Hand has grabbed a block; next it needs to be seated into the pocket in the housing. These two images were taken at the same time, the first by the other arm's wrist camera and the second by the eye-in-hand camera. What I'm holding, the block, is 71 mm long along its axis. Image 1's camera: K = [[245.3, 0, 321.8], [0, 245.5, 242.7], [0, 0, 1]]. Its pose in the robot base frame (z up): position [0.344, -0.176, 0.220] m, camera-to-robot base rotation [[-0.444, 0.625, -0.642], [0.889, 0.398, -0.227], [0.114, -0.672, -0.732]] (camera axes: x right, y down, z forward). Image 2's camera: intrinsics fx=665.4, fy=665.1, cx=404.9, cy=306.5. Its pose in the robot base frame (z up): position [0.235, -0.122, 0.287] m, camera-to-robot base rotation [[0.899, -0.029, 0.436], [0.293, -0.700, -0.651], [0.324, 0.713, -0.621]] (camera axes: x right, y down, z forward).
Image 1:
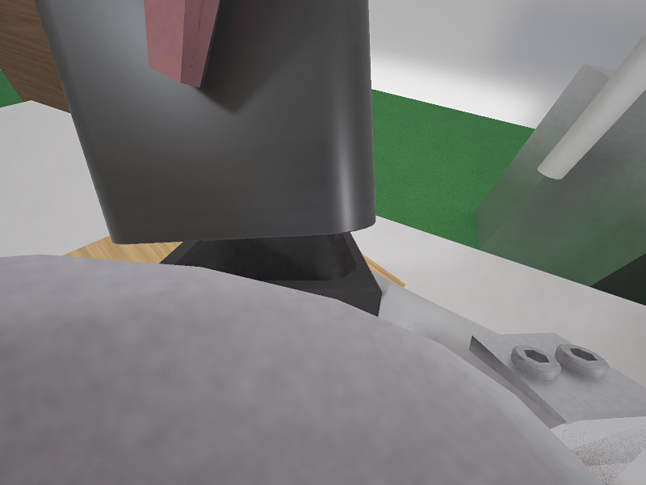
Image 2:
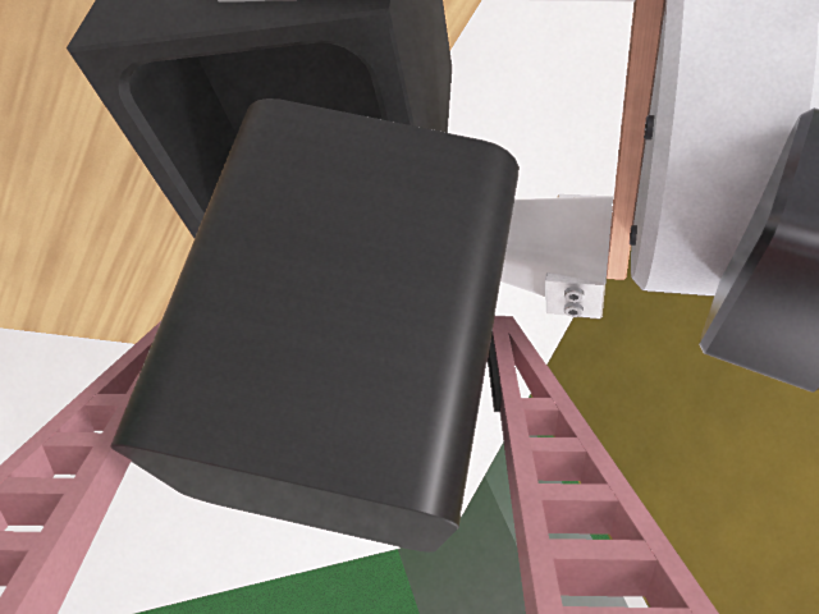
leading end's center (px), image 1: x=273, y=215
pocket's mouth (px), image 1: x=274, y=241
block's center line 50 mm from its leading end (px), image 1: x=244, y=11
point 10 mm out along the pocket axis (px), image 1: x=273, y=220
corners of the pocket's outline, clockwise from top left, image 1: x=223, y=219, x=333, y=221, x=356, y=277, x=167, y=277
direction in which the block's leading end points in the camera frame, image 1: [0.09, 0.96, 0.26]
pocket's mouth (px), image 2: x=275, y=158
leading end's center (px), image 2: x=380, y=202
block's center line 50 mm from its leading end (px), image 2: x=325, y=402
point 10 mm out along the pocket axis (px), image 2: x=267, y=185
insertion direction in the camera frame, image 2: [0.09, -0.82, 0.56]
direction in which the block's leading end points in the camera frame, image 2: [0.21, -0.88, 0.42]
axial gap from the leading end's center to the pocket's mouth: 22.0 mm
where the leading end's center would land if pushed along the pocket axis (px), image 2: x=389, y=138
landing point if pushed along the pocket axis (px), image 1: x=275, y=279
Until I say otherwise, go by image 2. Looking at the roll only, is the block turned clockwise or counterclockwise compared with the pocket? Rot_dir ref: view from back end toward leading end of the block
clockwise
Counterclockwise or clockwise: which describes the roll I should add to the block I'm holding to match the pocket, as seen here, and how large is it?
Counterclockwise, 14°.
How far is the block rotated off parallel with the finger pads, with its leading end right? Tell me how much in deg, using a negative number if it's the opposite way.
11
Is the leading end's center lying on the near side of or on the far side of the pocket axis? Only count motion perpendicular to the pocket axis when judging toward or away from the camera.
near side
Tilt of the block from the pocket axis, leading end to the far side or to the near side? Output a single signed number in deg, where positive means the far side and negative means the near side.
-10
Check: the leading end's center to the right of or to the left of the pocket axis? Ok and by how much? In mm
right, 27.7 mm
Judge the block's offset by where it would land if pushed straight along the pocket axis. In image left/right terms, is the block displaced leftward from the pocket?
No
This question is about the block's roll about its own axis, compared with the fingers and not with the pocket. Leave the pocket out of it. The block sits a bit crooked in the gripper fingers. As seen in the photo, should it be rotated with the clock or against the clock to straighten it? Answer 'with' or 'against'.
against
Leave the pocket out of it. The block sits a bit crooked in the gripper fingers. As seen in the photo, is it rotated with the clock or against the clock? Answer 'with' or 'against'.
with
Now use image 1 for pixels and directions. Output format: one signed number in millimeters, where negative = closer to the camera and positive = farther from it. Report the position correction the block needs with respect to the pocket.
32.3
